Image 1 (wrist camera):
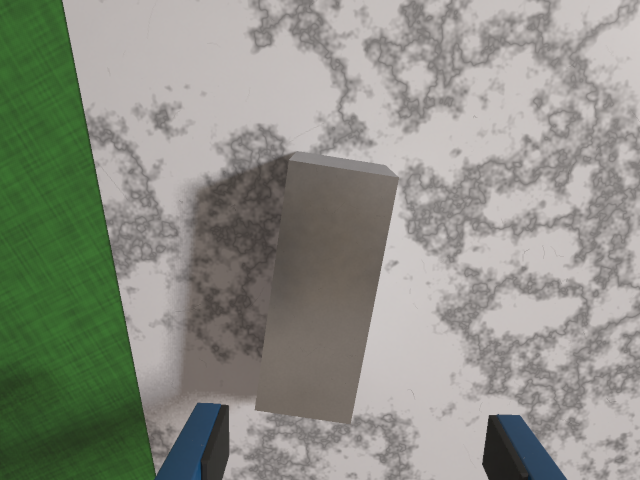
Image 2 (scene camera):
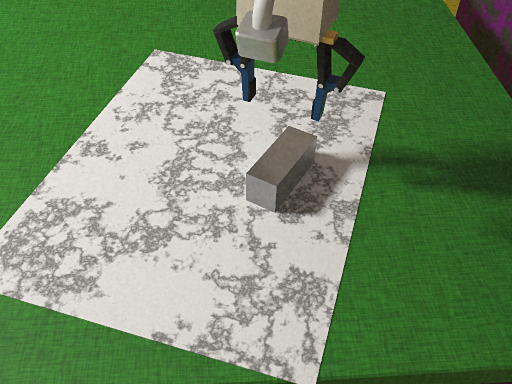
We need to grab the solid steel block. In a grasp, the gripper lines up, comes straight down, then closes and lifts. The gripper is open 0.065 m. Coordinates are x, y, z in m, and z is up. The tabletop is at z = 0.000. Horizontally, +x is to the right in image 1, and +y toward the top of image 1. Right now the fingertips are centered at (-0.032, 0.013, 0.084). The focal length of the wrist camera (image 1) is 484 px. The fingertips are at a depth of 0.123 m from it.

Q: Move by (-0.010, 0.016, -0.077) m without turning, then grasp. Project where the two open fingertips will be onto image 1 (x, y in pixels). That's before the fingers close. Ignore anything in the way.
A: (240, 272) and (403, 278)

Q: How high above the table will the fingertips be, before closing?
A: 0.008 m

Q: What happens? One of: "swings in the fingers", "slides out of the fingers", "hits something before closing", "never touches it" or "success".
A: success

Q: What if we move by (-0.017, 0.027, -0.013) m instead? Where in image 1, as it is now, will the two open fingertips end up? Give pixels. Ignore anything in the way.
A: (171, 309) and (413, 318)

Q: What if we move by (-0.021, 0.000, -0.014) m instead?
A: (166, 397) and (395, 406)
